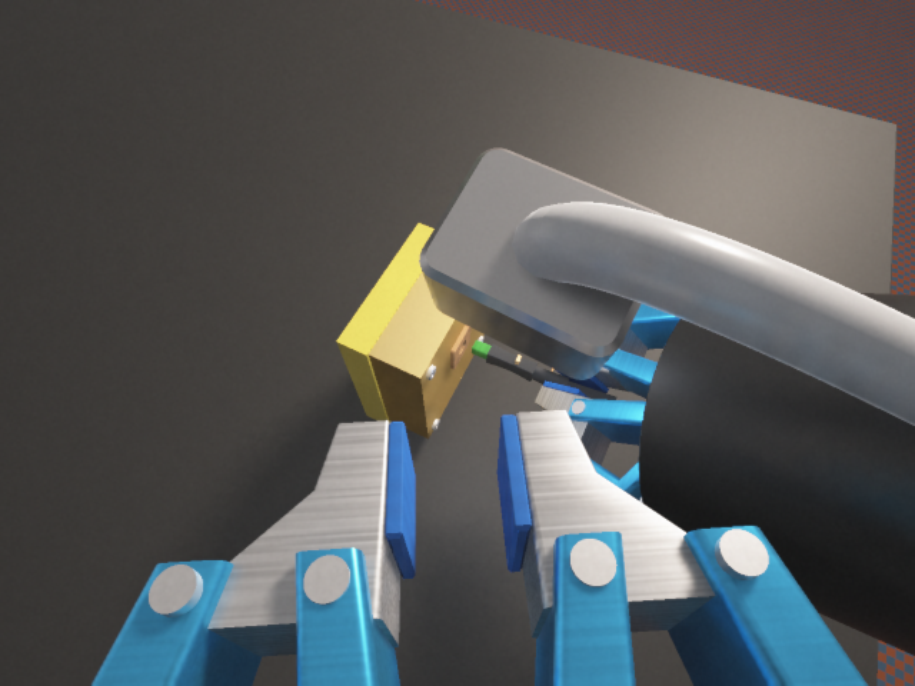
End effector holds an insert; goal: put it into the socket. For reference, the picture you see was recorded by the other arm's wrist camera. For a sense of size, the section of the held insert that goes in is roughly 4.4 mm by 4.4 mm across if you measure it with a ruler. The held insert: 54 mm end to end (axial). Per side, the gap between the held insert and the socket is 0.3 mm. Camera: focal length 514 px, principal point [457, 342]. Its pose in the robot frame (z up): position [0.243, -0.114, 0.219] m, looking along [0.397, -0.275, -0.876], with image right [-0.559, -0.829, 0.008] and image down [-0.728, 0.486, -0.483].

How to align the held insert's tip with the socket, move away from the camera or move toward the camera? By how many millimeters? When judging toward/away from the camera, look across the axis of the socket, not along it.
Can't tell exactly from this view: somewhere between 0.0 mm and 13.0 mm away. I'd look again from closer, or from another side.

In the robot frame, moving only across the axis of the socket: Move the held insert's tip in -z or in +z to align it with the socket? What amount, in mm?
7.7 mm -z

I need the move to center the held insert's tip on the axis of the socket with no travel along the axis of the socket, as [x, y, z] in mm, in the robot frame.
[0.9, -1.5, -7.7]

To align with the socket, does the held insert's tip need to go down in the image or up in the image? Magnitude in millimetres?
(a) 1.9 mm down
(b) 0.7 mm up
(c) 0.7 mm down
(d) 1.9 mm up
a

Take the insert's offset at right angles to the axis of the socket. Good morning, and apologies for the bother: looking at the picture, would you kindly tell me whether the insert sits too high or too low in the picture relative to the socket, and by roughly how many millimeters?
Too high, by 1.9 mm

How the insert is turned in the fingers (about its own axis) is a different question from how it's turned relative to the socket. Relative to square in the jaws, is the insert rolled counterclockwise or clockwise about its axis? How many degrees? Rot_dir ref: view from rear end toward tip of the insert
Unclear from this view: probably between 57° clockwise and 0°. I'd look again from closer, or from another side.

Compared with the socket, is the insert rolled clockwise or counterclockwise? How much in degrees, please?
Can't tell exactly from this view: somewhere between 9° clockwise and 47° counterclockwise. I'd look again from closer, or from another side.

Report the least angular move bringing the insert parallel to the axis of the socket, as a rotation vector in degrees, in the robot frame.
[0, 0, 0]
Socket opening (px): [462, 347]
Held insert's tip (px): [473, 346]
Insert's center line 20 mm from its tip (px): [523, 367]
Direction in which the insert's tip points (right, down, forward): [-0.90, -0.39, 0.21]
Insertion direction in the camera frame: [-0.90, -0.39, 0.21]
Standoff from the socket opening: 5.3 mm
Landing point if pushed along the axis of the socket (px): [461, 340]
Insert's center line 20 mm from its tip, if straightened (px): [523, 367]
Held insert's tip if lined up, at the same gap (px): [475, 352]
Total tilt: 0°
